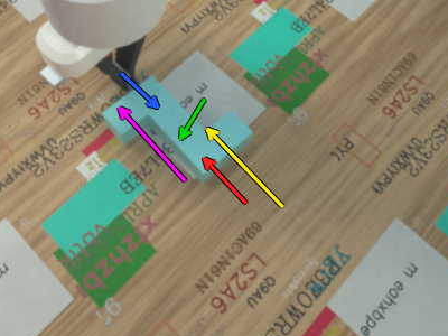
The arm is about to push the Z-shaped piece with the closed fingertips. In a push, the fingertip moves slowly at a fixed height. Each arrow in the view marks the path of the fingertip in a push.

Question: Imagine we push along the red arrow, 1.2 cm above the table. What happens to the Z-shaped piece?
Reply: It slides along with almost no turn.
